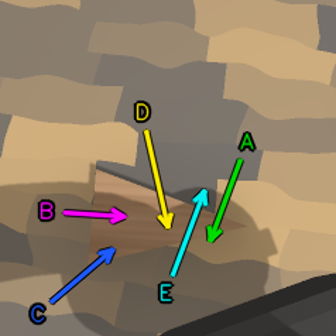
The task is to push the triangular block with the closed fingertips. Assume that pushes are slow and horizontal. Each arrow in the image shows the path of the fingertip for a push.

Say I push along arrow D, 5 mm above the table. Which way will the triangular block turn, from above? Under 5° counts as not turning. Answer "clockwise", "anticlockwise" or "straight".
clockwise
